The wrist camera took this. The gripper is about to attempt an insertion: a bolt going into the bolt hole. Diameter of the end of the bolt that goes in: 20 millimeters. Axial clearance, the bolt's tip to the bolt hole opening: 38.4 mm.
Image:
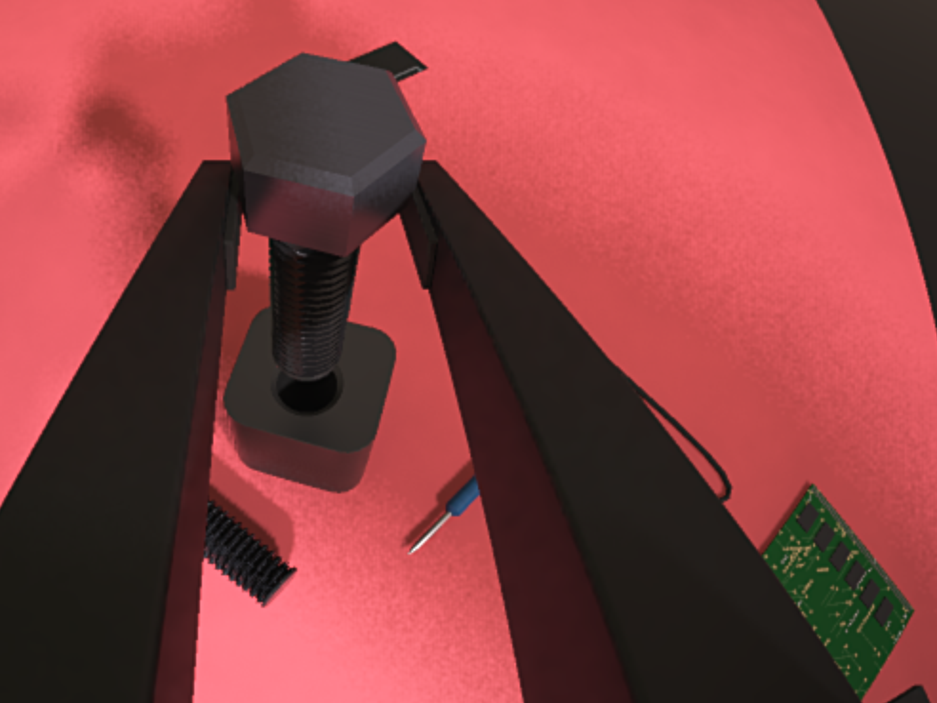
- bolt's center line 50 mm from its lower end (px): (314, 247)
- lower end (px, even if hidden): (306, 350)
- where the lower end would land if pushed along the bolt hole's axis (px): (305, 400)
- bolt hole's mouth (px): (306, 382)
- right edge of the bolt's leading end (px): (338, 350)
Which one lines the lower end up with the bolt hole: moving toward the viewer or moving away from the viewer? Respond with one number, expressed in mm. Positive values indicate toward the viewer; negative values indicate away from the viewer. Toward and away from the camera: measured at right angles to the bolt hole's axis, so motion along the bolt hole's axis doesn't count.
-7
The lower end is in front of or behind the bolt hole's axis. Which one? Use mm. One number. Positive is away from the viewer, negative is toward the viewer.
-7
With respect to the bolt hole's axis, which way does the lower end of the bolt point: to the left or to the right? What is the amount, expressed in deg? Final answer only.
left, 2°
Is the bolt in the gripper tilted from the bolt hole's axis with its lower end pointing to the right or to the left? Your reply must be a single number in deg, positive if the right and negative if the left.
-2
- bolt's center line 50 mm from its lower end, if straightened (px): (307, 247)
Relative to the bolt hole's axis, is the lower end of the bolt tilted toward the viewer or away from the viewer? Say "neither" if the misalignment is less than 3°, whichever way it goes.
neither
